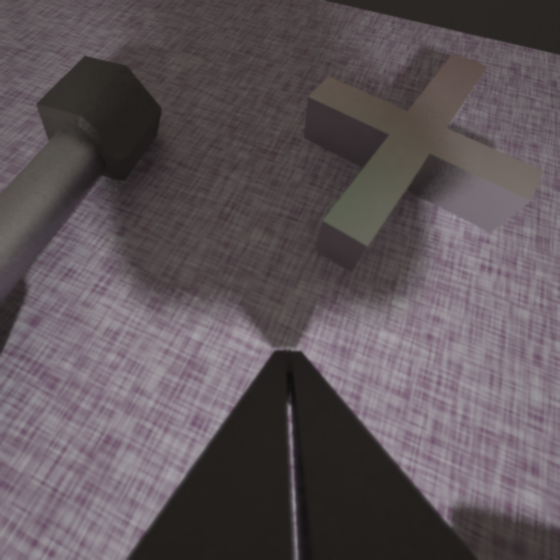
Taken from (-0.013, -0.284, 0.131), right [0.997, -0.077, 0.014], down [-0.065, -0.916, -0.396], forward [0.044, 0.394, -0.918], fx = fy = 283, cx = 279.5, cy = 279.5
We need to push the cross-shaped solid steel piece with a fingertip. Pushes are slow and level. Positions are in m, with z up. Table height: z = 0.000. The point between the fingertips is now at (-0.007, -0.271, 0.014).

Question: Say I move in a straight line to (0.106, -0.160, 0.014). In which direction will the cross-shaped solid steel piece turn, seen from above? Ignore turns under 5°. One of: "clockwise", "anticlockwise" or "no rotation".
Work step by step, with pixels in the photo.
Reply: The push goes from (287, 365) to (466, 148).
In the photo, it goes mostly up.
The center of mass is at (407, 152).
The push's line passes right of the center of mass.
Pushing up, right of the center of mass, turns it counterclockwise.
Answer: anticlockwise

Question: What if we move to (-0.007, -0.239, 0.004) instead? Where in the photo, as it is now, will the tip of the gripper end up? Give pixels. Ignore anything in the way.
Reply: (280, 297)

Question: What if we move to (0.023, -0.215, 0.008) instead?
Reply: (337, 245)

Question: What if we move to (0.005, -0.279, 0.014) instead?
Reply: (318, 384)

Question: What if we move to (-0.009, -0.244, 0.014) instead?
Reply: (276, 301)
